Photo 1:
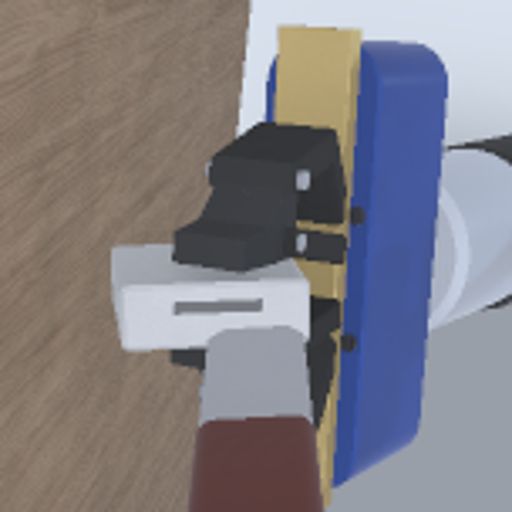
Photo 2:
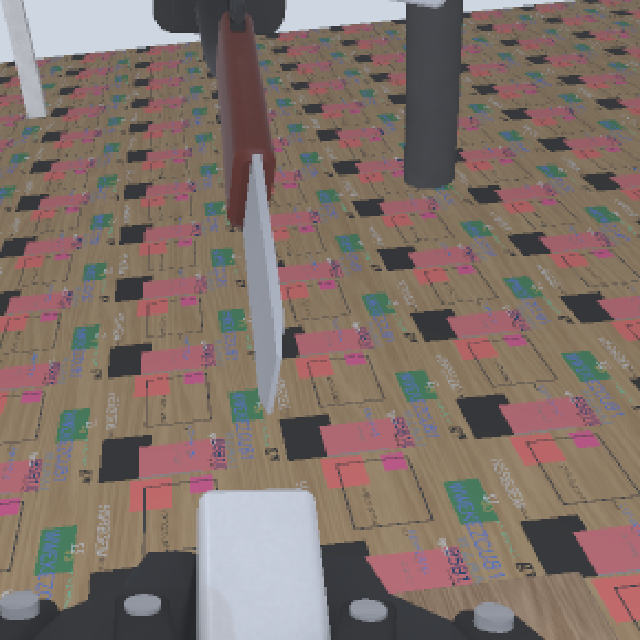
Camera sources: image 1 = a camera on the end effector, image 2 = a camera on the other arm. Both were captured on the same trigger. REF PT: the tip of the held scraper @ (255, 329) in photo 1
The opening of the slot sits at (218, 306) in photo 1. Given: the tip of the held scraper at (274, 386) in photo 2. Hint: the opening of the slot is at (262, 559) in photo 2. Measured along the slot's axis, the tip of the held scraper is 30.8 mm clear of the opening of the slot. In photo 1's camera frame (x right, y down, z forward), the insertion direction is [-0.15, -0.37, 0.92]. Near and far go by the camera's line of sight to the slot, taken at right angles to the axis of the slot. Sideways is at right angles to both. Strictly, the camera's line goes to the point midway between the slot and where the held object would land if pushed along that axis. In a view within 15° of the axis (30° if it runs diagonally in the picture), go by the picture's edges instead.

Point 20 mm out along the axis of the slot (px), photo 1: (229, 332)
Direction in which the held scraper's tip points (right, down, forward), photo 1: [0.00, -0.37, 0.93]
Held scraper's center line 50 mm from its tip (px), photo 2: (255, 228)
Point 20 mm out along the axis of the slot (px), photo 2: (254, 452)
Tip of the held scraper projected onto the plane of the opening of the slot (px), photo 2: (288, 545)
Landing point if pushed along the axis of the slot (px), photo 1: (236, 290)
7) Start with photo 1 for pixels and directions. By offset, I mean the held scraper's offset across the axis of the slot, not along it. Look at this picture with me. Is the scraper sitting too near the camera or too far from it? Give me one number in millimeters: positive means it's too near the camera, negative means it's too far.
+1.6 mm
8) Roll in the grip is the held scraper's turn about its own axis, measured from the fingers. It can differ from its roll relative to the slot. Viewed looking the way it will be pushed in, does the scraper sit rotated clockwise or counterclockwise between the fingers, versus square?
counterclockwise
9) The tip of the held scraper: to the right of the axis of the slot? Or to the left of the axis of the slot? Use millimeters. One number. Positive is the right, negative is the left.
5.5
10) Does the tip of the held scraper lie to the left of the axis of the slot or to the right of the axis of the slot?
Right
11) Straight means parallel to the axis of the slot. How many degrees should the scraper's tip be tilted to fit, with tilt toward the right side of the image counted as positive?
-8°
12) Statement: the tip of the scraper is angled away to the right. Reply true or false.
true
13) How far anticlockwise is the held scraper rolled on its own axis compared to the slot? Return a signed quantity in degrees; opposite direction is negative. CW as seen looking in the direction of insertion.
3
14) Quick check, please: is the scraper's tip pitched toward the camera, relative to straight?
No
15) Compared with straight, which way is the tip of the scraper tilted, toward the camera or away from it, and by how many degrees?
Away from the camera, 3°
